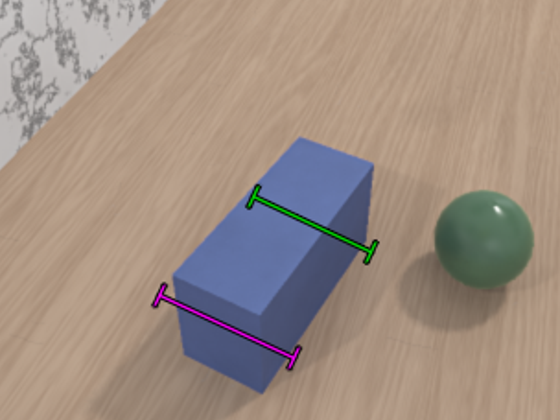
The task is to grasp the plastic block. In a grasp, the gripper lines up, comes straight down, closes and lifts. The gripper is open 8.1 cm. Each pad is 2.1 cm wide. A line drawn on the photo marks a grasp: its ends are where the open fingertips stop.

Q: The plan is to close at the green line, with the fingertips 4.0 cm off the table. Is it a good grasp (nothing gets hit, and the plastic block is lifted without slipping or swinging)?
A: Yes.
